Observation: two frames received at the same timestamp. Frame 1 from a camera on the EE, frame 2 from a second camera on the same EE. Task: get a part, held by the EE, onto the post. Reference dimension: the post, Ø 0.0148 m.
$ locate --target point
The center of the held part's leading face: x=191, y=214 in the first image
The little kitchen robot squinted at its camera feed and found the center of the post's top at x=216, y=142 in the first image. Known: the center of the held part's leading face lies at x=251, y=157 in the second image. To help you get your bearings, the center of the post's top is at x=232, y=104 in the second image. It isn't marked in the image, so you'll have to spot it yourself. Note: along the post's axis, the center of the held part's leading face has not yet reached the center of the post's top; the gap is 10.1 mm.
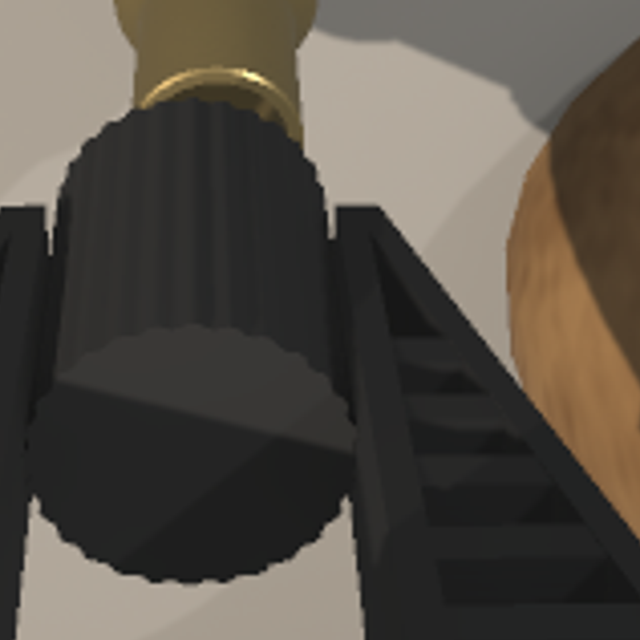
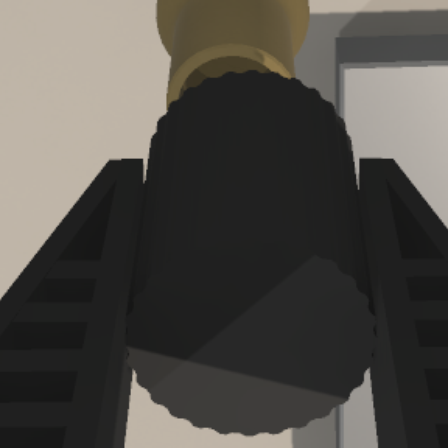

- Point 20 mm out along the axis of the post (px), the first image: x=217, y=309
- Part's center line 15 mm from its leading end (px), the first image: x=191, y=343
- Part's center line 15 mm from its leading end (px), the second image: x=250, y=254
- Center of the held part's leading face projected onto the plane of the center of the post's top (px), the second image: x=250, y=109
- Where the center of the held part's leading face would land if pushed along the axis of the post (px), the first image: x=192, y=136
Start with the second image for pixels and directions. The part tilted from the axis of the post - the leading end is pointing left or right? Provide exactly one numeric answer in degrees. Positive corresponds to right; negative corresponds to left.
1
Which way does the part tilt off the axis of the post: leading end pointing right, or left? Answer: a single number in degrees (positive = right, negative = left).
1
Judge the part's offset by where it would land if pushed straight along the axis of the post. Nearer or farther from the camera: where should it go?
nearer
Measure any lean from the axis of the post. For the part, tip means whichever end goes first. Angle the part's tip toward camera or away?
away
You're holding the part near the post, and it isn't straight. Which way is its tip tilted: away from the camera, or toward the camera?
toward
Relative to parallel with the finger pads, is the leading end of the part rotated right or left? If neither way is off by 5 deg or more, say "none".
none
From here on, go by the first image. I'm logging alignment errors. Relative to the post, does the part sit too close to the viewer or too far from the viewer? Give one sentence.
It sits too close to the viewer.
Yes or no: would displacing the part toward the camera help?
No
